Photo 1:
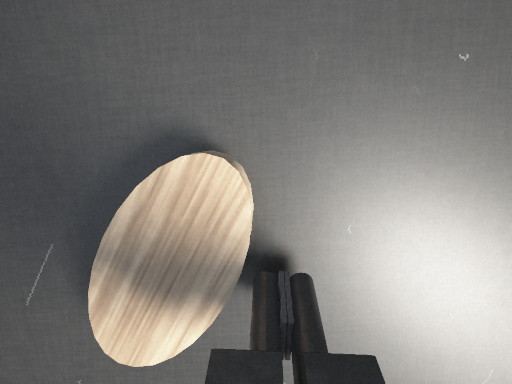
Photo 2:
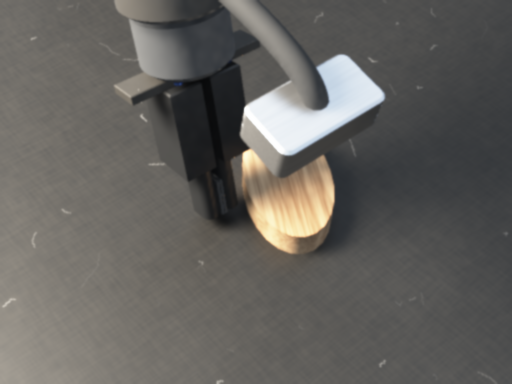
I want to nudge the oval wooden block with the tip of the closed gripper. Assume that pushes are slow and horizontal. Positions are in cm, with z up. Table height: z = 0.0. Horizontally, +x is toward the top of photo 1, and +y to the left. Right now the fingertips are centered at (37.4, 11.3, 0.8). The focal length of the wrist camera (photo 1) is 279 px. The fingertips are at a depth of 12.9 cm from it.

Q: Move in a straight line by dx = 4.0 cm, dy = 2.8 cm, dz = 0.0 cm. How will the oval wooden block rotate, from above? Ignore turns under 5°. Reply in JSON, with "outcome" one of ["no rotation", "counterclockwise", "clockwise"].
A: {"outcome": "counterclockwise"}

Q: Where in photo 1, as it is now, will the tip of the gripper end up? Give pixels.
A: (220, 204)

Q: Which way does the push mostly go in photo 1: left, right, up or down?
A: up

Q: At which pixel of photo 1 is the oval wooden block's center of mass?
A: (173, 260)

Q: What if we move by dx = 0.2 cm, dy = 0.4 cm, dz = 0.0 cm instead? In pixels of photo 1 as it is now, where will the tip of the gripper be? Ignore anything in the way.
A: (273, 283)
